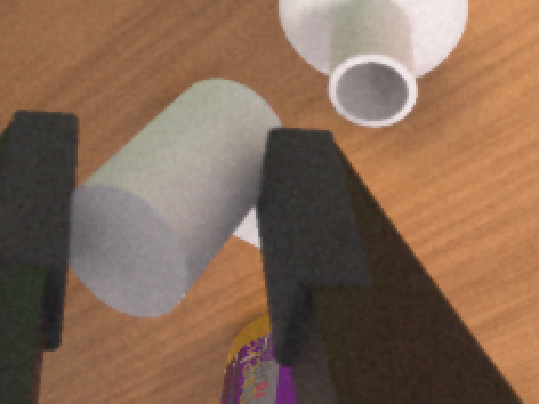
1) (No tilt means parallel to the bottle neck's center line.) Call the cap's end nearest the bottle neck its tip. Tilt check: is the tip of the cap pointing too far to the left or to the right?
right
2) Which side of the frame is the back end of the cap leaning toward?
Left
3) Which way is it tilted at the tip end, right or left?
right
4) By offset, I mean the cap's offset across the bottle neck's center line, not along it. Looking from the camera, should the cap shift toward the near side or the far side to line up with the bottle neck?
Near side
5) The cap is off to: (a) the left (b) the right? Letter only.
a
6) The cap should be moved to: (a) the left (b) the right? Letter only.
b
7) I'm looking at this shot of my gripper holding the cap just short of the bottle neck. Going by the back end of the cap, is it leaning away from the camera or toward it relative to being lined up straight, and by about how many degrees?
Toward the camera, 5°
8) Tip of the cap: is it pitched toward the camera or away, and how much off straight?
Away, 5°
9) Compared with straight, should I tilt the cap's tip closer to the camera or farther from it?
Closer to the camera.
